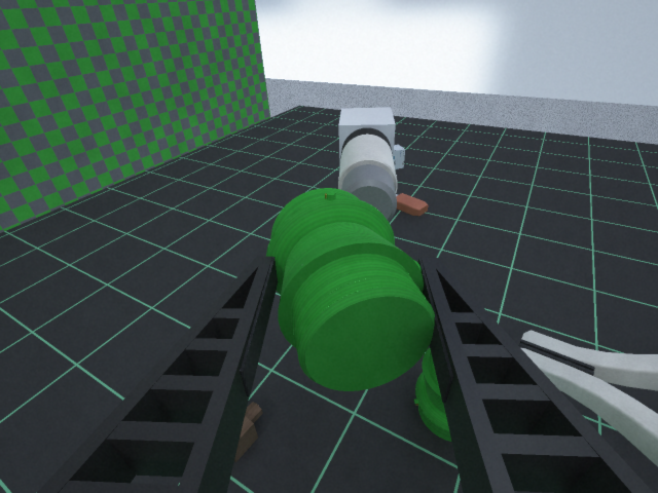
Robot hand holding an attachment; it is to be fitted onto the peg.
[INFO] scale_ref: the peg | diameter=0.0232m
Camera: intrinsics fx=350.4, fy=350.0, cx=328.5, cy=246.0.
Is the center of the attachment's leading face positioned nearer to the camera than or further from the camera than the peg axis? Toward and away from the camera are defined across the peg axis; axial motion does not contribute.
Nearer

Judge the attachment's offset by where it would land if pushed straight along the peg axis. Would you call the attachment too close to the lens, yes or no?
Yes

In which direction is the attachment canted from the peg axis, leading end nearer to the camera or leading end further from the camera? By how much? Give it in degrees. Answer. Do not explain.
2.9° further

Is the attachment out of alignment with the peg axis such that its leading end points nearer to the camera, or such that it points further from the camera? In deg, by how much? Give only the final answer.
2.9° further

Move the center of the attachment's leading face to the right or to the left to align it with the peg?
Right

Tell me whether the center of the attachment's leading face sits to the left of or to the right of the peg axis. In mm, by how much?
16.4 mm left

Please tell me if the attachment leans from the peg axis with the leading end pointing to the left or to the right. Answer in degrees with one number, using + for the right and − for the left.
-17.5

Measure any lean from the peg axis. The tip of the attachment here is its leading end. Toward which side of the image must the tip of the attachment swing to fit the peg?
Right
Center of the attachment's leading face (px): (322,235)
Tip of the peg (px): (368,207)
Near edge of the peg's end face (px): (370,186)
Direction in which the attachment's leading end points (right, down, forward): [-0.23, -0.53, 0.81]
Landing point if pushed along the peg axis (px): (328,199)
